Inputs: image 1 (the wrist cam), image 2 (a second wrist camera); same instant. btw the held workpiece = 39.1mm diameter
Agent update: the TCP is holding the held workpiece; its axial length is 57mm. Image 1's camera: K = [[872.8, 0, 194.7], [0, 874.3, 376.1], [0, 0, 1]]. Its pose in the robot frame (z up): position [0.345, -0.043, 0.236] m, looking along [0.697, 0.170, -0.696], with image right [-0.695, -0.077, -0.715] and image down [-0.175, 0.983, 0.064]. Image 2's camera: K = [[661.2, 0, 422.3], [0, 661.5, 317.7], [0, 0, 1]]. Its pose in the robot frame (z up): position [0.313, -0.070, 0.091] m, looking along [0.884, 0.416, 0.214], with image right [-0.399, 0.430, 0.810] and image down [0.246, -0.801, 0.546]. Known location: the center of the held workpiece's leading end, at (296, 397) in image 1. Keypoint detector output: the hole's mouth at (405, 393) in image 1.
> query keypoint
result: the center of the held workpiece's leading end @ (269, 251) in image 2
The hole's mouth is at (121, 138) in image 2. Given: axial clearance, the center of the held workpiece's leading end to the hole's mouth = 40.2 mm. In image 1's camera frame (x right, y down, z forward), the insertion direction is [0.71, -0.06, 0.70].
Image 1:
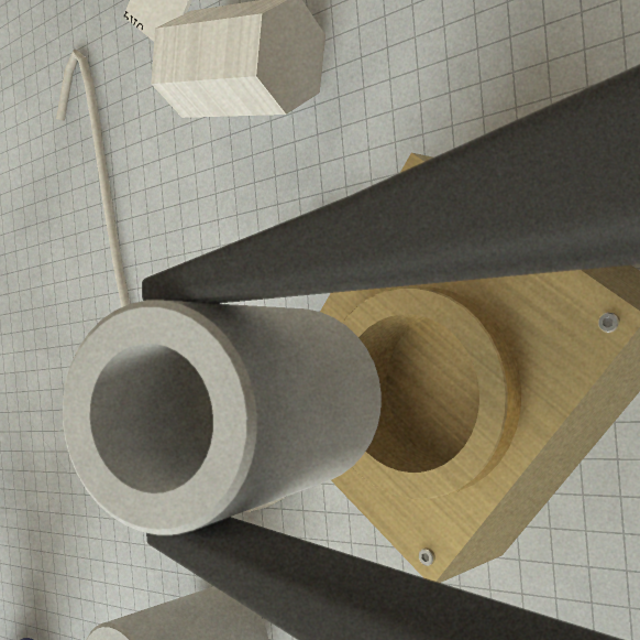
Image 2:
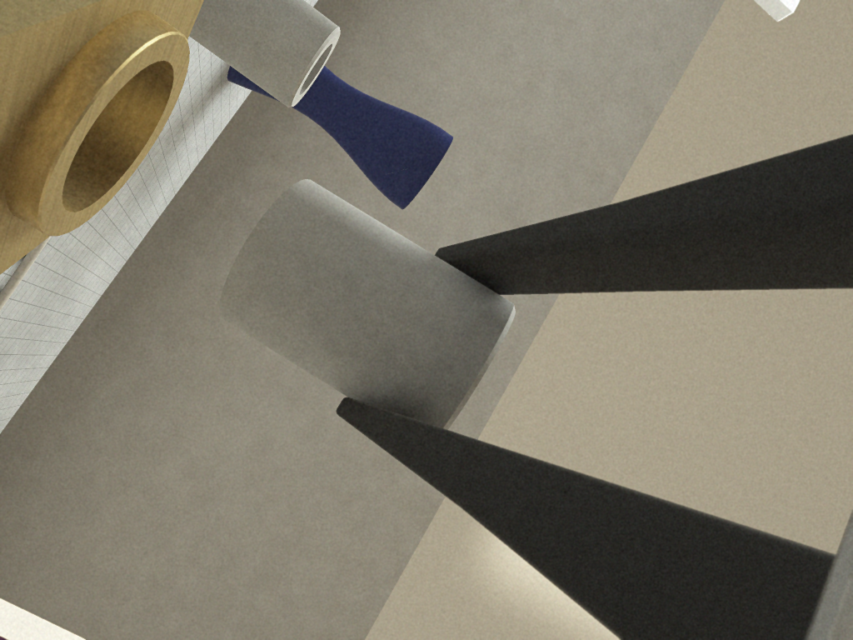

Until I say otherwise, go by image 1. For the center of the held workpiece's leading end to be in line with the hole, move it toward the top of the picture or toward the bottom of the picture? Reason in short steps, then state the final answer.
Leading end at (296, 397), hole at (405, 393)
Gap along the axis ≈ 40.2 mm
Pushed straight in, it lands at (397, 384)
Its miss has a component of 10.3 px toward the top of the picture
Scale that way ≈ 3.98 px/mm
Offset = 10.3 / 3.98 = 2.6 mm
So: Down
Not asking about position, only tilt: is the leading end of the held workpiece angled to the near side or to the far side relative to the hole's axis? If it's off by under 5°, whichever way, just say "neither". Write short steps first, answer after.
If it were straight, the held workpiece would be seen about 39° from end-on
It's seen about 25° from end-on
Its back end leans 39 - 25 = 14° to the near side, so its leading end points to the far side
So: Far side
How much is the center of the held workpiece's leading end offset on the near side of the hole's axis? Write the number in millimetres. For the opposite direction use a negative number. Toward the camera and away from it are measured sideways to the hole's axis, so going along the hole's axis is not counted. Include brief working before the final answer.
Image 1: leading end at (296, 397), hole at (405, 393)
Image 2: leading end at (269, 251), hole at (121, 138)
Let g be the gap along the axis, d the offset away from image 1's camera, and s the offset downward in image 1
s ≈ -2.6 mm
In image 1 it looks 23.4 mm out along the axis: 0.54 g + 0.84 d + 0.01 s = 23.4
In image 2 it looks 39.2 mm out along the axis: 0.96 g + 0.27 d + 0.03 s = 39.2
Solving: g = 40.4 mm, d = 1.9 mm
So: -1.9
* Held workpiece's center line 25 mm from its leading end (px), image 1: (241, 405)
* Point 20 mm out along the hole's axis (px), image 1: (359, 400)
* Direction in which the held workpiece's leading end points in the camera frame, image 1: [0.53, -0.04, 0.85]
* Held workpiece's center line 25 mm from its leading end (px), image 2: (358, 306)
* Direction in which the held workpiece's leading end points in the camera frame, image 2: [-0.85, -0.52, 0.03]
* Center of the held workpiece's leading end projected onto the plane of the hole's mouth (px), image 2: (116, 149)
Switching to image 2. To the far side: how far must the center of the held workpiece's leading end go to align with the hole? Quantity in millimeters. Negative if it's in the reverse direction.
-1.8
